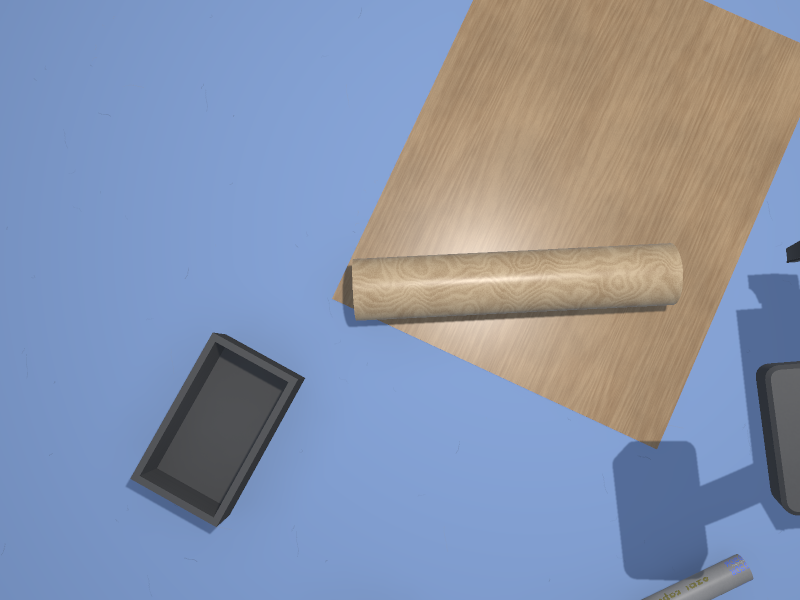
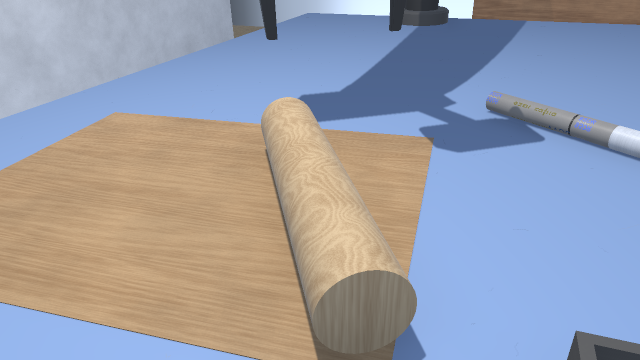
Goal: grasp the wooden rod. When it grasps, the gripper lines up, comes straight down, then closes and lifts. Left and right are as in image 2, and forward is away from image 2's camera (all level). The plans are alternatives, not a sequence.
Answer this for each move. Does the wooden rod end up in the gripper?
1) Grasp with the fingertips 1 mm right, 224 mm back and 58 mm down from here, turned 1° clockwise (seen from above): Yes
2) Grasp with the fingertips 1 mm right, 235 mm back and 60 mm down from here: Yes
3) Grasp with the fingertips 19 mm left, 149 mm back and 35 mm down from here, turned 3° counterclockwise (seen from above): No
